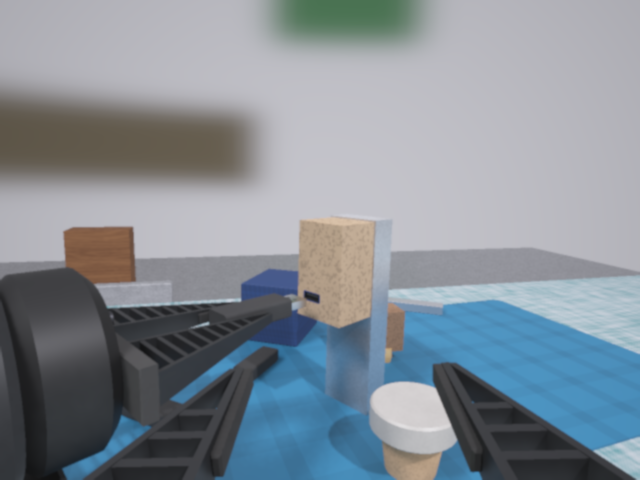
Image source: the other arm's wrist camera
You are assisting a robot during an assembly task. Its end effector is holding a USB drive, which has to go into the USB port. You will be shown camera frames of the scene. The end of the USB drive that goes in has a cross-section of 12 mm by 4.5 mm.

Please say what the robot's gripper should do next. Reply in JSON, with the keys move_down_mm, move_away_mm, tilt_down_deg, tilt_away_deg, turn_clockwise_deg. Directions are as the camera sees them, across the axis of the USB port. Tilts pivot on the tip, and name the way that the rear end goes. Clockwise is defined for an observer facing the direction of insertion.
{"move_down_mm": 0.0, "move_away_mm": 0.0, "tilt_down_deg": 0, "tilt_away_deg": 0, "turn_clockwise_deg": 0}
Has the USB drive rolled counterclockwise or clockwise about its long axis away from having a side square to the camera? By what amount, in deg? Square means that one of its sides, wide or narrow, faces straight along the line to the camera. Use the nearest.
clockwise, 23°
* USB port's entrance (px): (311, 296)
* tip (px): (299, 300)
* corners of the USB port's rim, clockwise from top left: (304, 290), (319, 295), (319, 303), (304, 298)
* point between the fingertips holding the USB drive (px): (256, 311)
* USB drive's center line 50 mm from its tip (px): (221, 321)
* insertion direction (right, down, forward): [0.69, -0.09, 0.71]
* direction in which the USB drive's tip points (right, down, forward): [0.69, -0.09, 0.71]
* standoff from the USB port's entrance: 10 mm
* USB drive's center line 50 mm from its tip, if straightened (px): (221, 321)
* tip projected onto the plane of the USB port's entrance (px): (311, 296)
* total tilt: 0°
